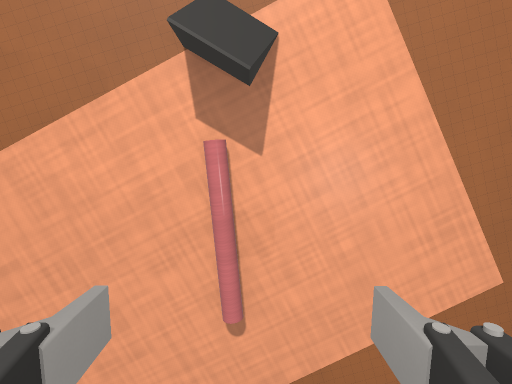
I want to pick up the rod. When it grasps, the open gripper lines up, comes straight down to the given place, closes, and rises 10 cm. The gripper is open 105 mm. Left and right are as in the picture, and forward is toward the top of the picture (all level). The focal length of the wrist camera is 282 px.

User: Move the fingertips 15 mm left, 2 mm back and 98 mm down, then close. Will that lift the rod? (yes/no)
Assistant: no

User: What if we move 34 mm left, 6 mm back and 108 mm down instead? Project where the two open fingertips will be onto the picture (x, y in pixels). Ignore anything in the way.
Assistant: [135, 242] and [269, 243]

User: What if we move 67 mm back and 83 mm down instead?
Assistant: [173, 335] and [318, 335]

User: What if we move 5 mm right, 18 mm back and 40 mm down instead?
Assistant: [157, 302] and [349, 302]

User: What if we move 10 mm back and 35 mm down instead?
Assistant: [144, 293] and [343, 294]
